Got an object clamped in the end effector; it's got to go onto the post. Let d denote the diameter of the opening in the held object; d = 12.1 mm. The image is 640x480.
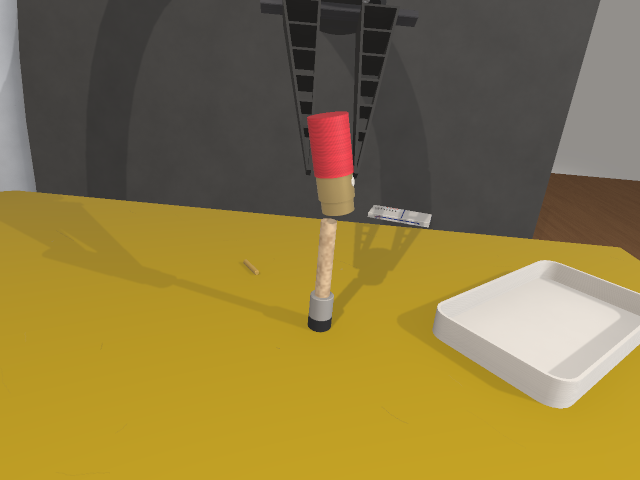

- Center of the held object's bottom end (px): [338, 210]
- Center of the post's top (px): [328, 221]
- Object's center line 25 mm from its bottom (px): [334, 175]
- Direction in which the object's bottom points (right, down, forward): [0.12, 0.92, 0.38]
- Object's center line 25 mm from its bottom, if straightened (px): [341, 175]
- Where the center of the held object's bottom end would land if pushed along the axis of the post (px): [336, 225]

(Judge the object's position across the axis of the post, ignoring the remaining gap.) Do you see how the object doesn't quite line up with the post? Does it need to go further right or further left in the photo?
It needs to go further left.

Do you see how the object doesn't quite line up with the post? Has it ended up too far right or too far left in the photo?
It's ended up too far right.

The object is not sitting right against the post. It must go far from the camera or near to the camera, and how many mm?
Far from the camera, by 7 mm.

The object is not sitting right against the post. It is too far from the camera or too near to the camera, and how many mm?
Too near to the camera, by 7 mm.

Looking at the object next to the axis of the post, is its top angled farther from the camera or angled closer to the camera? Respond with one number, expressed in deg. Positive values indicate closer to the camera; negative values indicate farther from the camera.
1
